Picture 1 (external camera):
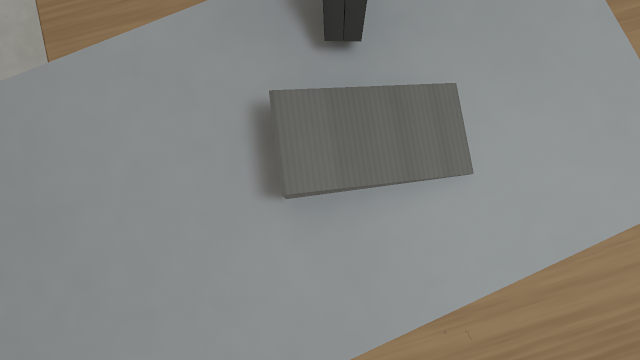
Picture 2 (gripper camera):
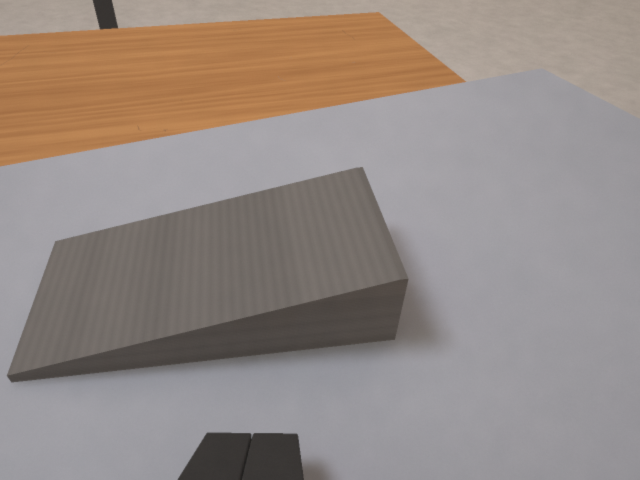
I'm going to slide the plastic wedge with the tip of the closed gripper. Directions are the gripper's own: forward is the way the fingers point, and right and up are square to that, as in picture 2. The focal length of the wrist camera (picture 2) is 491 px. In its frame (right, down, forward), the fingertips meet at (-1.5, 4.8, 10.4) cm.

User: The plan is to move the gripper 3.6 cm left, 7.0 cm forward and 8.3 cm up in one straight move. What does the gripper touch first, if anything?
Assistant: The plastic wedge

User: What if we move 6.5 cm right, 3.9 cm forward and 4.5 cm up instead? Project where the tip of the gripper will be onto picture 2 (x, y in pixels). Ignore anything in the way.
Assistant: (492, 247)
